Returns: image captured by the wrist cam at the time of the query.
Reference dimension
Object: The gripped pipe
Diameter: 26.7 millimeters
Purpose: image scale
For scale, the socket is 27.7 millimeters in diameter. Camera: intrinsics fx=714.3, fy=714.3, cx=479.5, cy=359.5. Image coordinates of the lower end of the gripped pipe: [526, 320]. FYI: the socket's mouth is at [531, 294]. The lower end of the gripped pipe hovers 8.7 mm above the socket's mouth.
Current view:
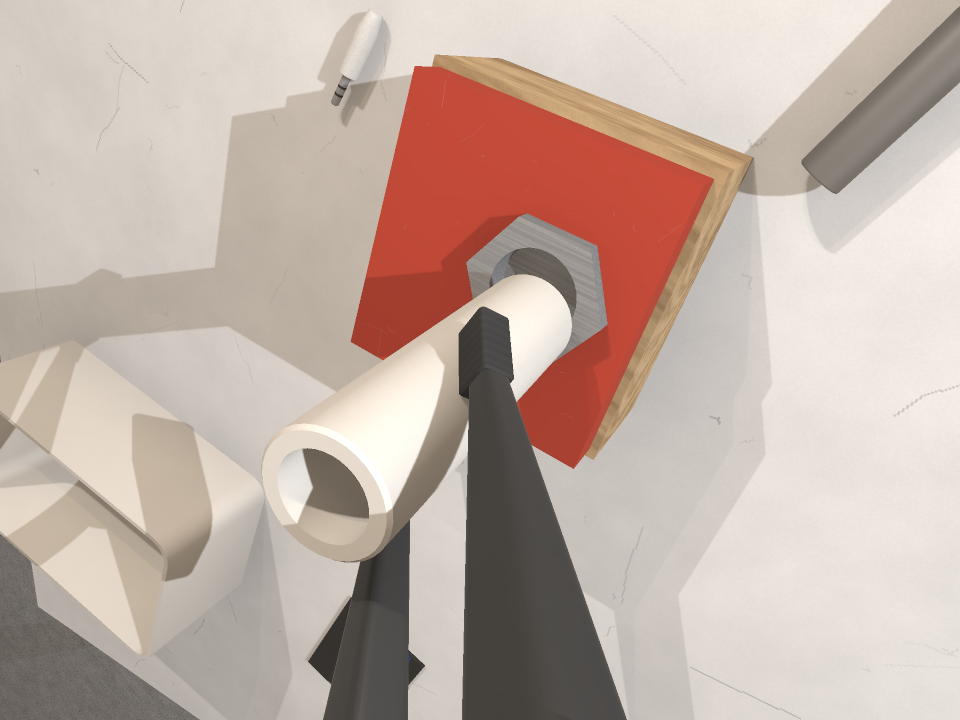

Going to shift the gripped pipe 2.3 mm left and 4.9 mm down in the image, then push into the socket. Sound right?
No. That move goes the wrong way. Tilt the gripped pipe's tail end 3° left, pivoting on its tip. Shift the gripped pipe 2.3 mm left and 4.9 mm up in the image. Then push it straight in.
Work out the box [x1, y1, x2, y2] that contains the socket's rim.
[489, 247, 576, 340]
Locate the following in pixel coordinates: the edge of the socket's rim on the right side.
[576, 301]
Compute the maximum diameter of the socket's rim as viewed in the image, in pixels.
95
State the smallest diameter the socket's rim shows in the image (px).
84
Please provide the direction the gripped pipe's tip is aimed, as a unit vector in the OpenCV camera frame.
[0.41, -0.35, 0.84]
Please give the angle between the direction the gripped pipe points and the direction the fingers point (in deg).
32
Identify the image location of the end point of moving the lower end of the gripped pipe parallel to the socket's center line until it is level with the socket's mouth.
[538, 312]
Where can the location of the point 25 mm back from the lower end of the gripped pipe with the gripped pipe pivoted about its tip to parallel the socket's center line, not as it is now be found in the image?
[485, 347]
